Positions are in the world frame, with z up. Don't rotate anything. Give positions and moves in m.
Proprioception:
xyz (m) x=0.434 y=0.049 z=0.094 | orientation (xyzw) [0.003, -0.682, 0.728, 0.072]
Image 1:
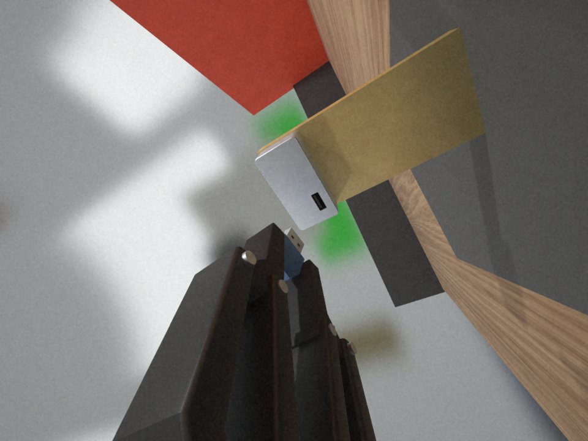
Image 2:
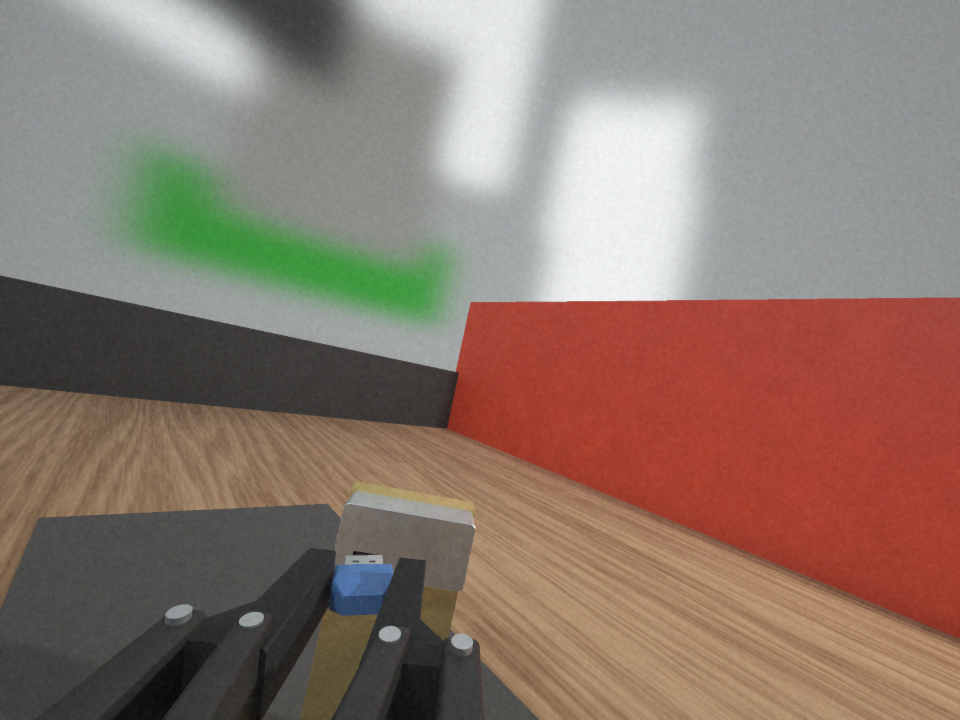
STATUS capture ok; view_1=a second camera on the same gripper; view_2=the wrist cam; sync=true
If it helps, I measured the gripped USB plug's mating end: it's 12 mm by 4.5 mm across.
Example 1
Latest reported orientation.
[0.003, -0.682, 0.728, 0.072]

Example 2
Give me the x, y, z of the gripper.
x=0.434 y=0.049 z=0.094
